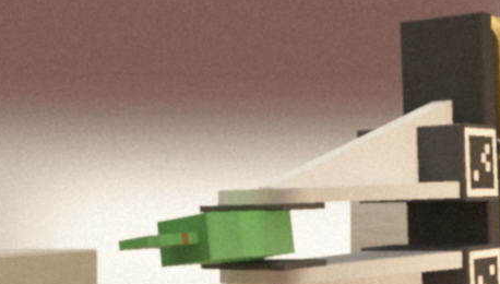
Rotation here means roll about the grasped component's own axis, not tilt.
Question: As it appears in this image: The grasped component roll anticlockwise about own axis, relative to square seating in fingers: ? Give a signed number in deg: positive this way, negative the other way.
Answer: 7.2

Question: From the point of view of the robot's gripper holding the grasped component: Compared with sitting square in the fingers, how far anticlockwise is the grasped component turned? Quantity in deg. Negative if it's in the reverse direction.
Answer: -7.2
